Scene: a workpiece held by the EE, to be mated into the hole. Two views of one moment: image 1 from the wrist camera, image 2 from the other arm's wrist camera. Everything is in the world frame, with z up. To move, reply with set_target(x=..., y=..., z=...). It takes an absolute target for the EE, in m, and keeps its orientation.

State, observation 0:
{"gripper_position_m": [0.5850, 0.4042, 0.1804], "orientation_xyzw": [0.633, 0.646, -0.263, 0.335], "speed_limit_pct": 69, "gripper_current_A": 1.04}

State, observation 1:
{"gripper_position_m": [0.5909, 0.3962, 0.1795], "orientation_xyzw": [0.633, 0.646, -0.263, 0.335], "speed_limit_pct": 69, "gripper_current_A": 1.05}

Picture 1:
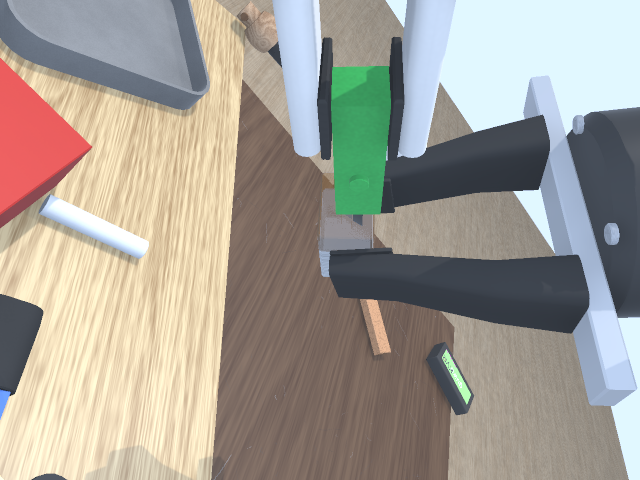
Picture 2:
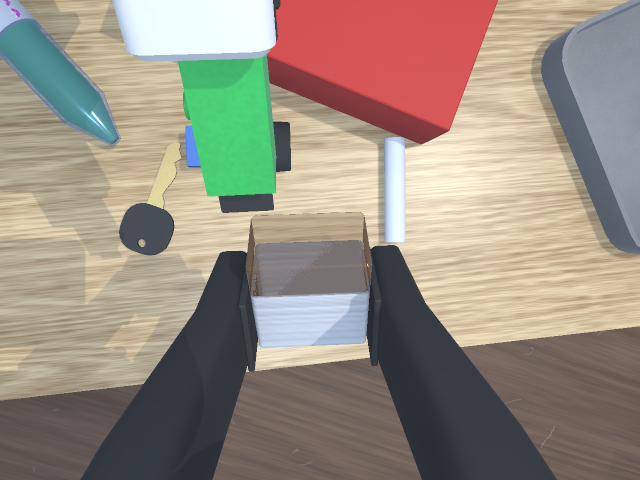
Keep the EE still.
set_target(x=0.5909, y=0.3962, z=0.1795)

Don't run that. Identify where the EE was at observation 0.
[0.5850, 0.4042, 0.1804]
